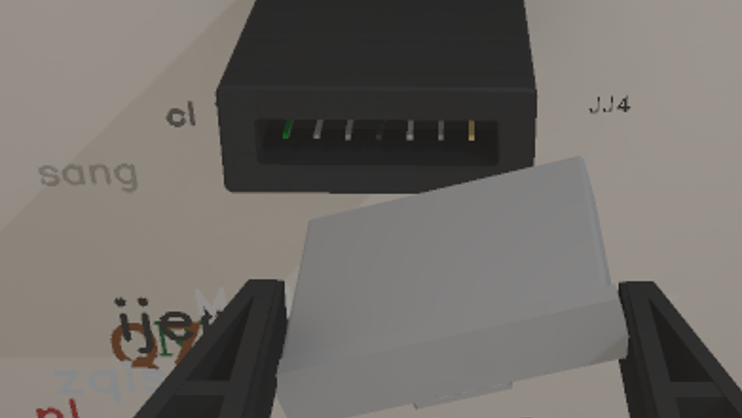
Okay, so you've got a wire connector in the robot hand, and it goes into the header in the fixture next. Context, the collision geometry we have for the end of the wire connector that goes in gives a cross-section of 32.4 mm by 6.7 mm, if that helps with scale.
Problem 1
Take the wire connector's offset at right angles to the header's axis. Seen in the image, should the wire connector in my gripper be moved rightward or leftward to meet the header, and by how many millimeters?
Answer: Leftward, 10 mm

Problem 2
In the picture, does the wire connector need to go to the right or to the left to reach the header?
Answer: It needs to go to the left.

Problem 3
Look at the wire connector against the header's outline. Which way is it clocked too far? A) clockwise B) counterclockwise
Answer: B

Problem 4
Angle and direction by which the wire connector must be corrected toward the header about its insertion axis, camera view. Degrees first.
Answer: 16° clockwise

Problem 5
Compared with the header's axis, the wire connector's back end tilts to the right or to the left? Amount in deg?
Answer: 0°

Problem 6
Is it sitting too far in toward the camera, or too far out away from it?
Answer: Too far in toward the camera

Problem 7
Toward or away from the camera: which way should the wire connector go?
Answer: Away from the camera

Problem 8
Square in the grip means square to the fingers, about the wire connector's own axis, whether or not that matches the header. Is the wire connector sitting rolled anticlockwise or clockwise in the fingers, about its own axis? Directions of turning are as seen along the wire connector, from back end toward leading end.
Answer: Anticlockwise

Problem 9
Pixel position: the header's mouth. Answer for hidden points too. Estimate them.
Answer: (377, 142)

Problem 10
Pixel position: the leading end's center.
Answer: (451, 209)

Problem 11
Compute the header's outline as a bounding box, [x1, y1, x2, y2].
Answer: [253, 118, 500, 166]

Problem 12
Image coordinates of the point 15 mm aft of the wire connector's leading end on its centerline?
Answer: (450, 299)

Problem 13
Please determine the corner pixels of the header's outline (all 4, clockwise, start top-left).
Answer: (253, 118), (500, 120), (499, 166), (257, 164)

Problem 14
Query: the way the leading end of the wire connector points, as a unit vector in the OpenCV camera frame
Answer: [-0.02, -0.45, 0.89]

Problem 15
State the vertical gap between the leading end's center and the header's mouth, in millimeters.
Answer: 22

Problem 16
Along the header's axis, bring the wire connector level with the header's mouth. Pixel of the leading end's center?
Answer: (452, 116)

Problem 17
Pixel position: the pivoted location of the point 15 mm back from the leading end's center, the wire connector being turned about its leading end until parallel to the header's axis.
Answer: (450, 294)
